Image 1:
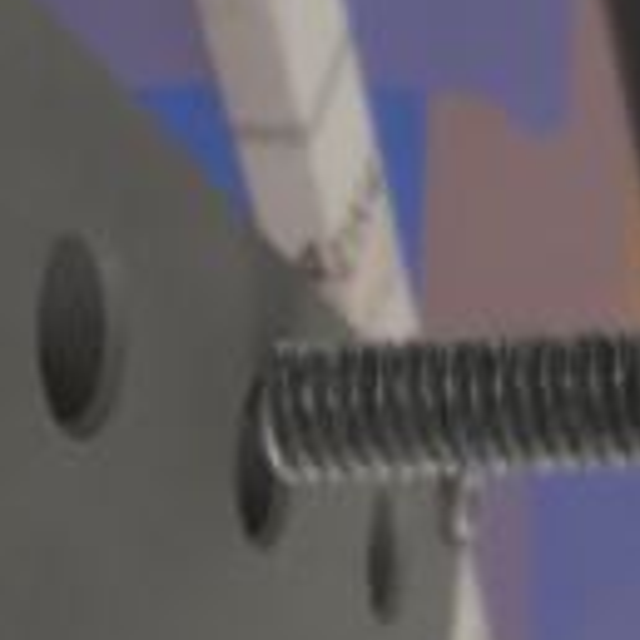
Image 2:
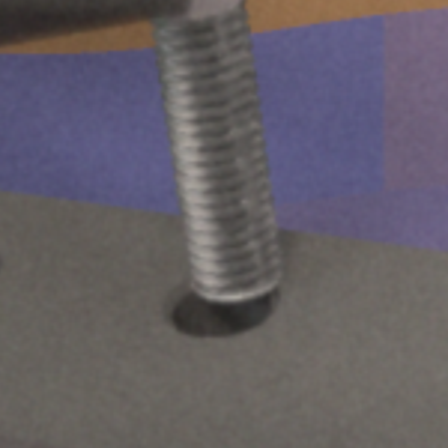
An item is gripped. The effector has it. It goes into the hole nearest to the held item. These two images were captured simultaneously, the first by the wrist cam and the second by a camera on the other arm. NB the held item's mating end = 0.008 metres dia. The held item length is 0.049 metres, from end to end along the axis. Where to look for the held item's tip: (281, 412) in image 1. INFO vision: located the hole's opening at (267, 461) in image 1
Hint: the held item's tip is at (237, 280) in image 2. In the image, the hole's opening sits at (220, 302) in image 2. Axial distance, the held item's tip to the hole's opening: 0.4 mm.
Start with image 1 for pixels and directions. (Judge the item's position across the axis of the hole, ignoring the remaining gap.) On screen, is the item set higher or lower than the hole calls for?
higher

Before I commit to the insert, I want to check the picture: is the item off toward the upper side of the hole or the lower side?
It's off toward the upper side in the picture.

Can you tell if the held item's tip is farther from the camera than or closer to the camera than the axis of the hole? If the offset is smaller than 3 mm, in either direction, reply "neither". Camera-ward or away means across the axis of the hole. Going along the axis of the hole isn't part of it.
neither

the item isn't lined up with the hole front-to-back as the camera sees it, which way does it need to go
forward, toward the camera

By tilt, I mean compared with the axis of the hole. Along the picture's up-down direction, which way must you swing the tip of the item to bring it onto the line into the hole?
Upward

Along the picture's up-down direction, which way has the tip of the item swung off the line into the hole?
Downward
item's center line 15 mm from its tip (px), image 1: (551, 400)
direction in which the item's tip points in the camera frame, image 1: [-0.99, 0.04, 0.11]
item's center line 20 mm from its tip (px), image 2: (205, 63)
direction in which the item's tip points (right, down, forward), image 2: [0.14, 0.88, 0.45]
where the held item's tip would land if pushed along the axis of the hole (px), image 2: (237, 284)
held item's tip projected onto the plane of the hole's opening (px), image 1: (274, 412)

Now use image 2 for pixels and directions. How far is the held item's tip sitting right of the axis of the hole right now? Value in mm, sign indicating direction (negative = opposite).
+1.6

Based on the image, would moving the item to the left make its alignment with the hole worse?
No
